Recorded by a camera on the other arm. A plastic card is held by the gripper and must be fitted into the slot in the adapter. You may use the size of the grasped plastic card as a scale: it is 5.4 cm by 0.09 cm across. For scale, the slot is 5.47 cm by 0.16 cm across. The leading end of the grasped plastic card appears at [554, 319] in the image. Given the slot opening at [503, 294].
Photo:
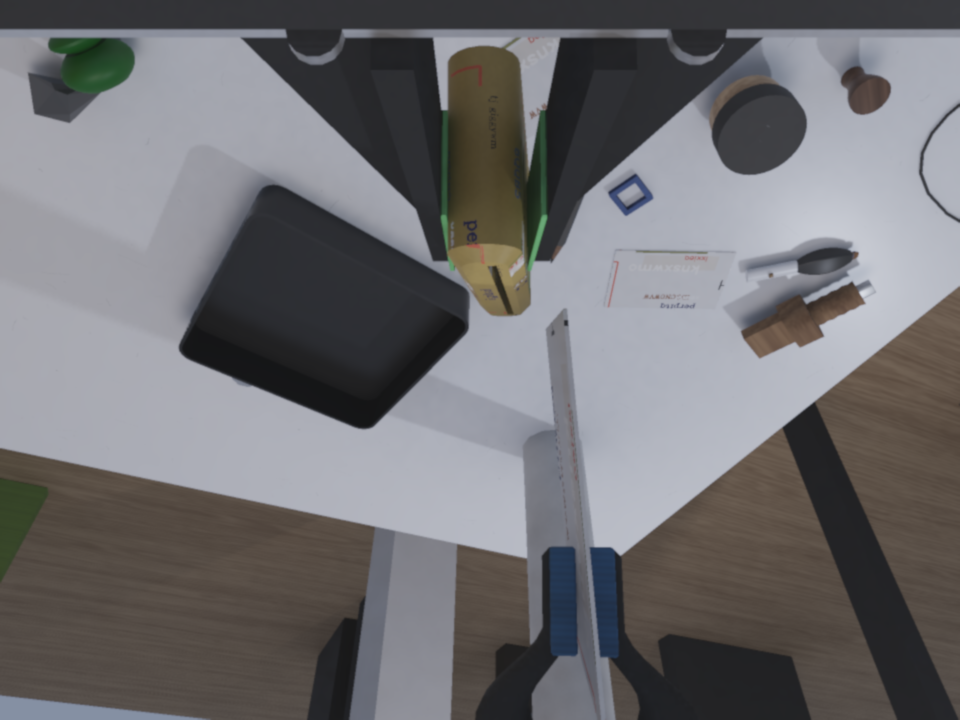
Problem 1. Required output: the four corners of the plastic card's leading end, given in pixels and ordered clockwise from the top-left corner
[562, 309], [566, 308], [549, 327], [545, 327]
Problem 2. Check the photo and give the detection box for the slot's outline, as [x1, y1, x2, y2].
[487, 266, 513, 313]
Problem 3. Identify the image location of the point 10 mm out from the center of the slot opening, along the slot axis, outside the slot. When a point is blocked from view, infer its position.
[503, 342]
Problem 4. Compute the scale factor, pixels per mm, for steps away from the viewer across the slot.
0.9
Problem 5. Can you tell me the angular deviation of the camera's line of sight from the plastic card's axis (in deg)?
85 degrees
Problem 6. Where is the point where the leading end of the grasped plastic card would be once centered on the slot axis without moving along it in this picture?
[503, 305]
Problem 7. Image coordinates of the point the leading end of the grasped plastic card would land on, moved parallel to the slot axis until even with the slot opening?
[554, 310]
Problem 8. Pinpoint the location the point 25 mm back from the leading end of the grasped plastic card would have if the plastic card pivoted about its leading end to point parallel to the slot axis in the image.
[555, 423]
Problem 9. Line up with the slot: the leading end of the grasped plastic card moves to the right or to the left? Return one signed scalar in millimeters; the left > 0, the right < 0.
11.5
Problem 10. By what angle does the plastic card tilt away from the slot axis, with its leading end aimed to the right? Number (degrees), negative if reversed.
-5
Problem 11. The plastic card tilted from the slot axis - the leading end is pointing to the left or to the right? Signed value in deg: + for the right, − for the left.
-5
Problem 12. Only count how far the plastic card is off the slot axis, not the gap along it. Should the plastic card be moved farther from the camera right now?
No
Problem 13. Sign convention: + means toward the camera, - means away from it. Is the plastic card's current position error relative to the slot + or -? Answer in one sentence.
The error is -.
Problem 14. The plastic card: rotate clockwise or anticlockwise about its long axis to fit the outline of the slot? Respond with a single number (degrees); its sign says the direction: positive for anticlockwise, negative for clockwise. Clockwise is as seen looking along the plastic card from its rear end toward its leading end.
4
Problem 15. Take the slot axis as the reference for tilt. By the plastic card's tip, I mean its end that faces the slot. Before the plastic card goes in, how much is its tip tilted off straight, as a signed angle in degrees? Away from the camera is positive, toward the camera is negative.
-3°
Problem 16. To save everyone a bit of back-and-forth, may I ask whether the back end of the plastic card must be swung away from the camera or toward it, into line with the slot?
Toward
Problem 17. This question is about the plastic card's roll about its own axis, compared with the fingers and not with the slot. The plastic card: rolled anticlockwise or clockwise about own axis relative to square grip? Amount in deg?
Clockwise, 4 degrees
